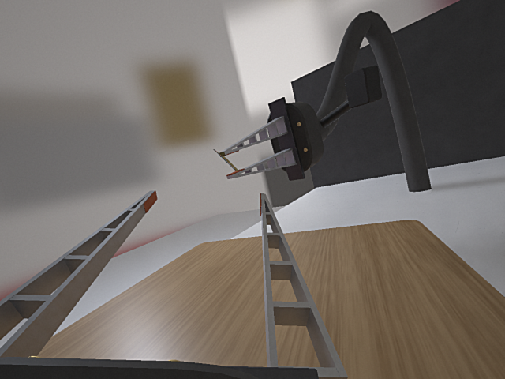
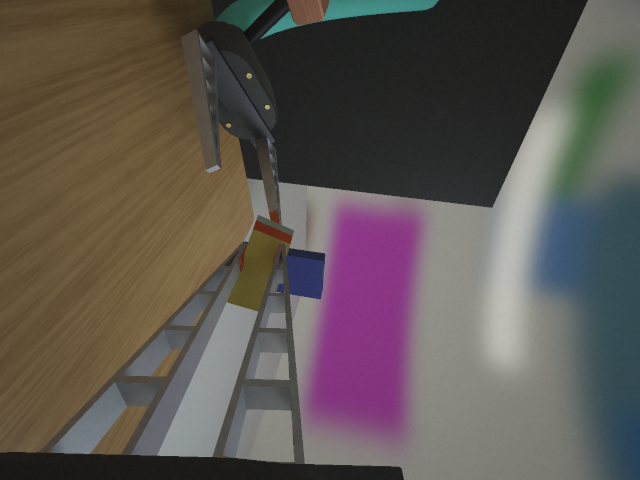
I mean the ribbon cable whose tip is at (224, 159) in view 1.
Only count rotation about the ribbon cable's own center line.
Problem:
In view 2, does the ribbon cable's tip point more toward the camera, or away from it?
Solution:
away
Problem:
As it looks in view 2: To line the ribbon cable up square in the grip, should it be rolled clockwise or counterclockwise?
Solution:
counterclockwise
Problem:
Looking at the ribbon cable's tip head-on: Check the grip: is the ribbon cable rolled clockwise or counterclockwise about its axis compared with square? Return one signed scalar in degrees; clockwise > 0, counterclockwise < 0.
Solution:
-29
